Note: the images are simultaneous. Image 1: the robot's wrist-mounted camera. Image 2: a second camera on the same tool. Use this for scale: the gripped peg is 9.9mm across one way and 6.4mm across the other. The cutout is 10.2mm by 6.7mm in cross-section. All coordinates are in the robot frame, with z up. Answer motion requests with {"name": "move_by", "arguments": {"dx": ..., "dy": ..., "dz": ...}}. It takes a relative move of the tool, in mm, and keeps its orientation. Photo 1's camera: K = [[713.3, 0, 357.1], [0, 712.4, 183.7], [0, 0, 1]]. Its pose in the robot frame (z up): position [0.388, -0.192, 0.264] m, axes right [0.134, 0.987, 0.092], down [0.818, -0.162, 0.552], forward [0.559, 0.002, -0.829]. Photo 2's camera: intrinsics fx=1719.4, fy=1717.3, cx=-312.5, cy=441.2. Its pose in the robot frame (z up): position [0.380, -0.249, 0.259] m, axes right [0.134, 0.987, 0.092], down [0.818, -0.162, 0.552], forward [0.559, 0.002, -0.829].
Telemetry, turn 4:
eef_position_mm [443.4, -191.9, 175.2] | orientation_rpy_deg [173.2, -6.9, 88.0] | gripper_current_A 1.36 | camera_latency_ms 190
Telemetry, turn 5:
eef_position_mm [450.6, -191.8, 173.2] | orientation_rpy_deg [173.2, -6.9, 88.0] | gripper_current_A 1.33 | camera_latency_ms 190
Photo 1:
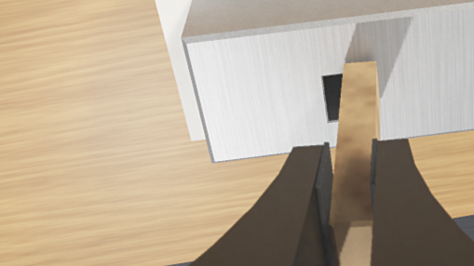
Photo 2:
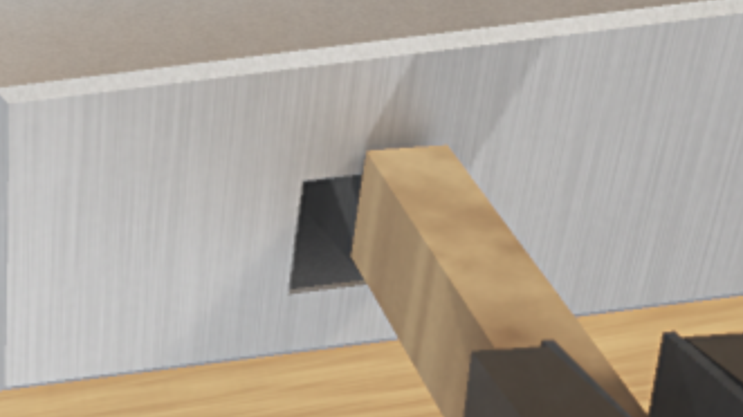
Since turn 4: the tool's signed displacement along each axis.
[7.2, 0.1, -2.0]

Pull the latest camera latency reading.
190 ms

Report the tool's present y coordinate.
-191.8 mm

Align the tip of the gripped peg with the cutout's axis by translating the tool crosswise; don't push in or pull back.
{"name": "move_by", "arguments": {"dx": 2.7, "dy": -4.5, "dz": 0.0}}
